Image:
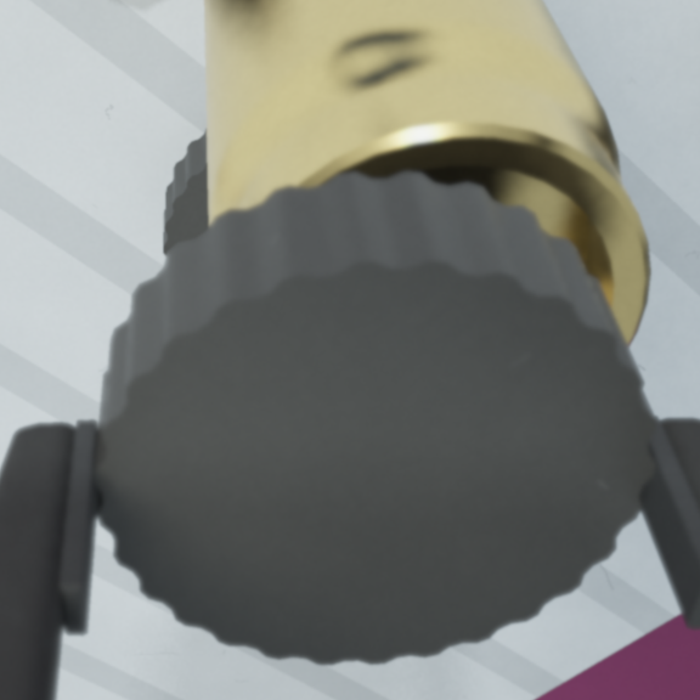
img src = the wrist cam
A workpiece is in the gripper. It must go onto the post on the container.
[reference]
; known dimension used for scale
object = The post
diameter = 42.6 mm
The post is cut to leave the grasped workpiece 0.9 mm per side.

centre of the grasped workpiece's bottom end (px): (356, 399)
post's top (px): (438, 320)
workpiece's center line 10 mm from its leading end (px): (368, 470)
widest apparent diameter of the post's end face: 412 px
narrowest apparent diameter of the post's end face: 320 px
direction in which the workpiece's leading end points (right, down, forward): [-0.01, -0.67, 0.74]
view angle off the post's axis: 37.9°
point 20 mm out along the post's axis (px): (473, 454)
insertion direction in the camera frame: [-0.02, -0.68, 0.73]
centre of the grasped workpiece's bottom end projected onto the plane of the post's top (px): (345, 333)
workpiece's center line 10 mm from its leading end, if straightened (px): (368, 471)
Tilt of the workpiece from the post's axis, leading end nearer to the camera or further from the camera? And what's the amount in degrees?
further, 0.3°
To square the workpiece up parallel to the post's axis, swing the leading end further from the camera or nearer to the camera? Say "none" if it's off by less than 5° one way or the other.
none
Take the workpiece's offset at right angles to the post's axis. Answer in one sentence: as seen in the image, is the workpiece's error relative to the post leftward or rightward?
Its error is leftward.
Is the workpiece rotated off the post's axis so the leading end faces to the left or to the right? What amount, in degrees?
0.0°
